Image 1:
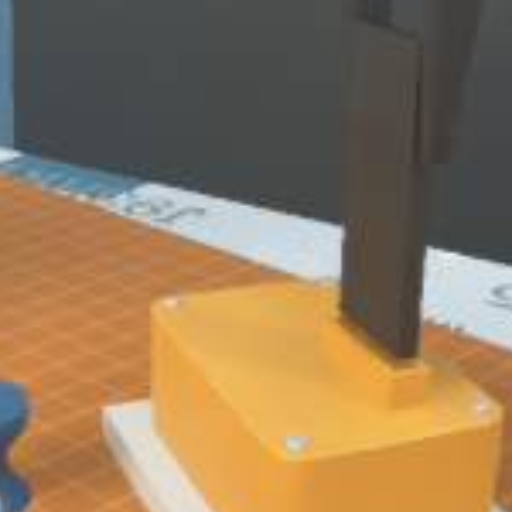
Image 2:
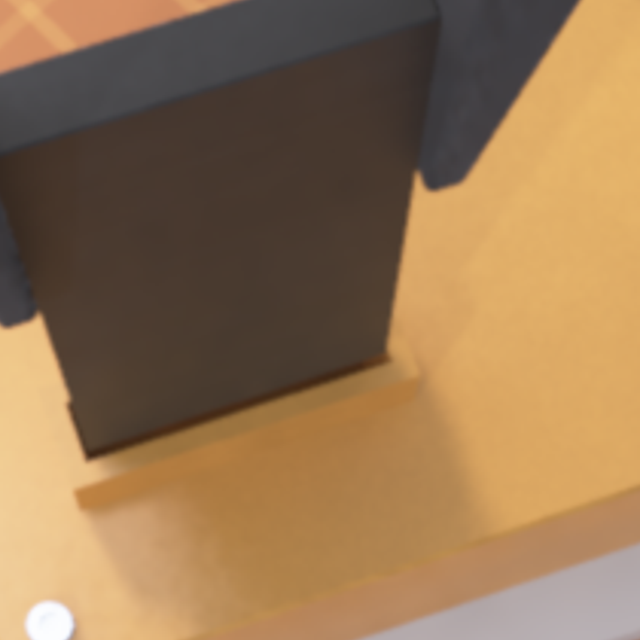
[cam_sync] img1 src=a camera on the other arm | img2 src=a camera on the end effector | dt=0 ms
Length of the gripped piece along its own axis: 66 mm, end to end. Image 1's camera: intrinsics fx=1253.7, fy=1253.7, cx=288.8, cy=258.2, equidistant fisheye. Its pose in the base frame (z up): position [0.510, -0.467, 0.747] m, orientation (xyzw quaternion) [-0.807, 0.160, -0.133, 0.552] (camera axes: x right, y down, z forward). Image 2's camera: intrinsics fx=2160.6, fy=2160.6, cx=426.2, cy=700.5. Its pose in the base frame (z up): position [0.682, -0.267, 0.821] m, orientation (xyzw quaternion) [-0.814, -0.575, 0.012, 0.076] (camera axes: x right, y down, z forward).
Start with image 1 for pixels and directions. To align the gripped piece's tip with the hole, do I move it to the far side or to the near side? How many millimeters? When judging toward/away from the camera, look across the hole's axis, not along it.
0.0 mm
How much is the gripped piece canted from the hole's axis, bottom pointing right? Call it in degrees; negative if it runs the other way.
0
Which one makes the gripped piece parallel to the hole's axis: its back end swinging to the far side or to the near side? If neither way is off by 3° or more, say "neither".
neither
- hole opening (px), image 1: [375, 342]
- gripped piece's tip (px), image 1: [376, 334]
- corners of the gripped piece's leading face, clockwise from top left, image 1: [338, 311], [357, 308], [417, 358], [397, 361]
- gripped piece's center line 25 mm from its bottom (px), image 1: [383, 223]
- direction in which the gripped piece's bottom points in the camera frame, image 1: [-0.04, 0.93, 0.36]
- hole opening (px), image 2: [229, 382]
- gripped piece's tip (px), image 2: [229, 377]
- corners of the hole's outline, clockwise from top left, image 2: [64, 402], [371, 302], [392, 362], [85, 463]
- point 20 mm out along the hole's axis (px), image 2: [224, 310]
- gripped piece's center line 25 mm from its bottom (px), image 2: [221, 282]
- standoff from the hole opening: 1.9 mm
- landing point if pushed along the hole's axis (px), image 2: [229, 383]
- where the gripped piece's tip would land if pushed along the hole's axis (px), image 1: [375, 342]
